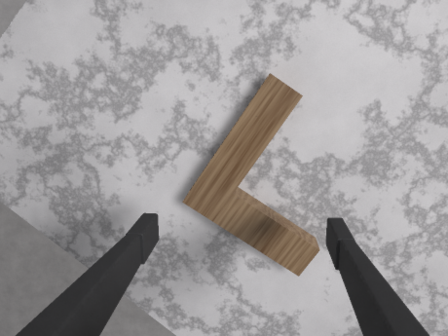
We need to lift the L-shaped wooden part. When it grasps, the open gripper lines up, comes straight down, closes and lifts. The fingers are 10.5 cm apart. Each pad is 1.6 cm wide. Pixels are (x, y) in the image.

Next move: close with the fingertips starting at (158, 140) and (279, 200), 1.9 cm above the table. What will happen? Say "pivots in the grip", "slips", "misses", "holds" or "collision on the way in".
misses
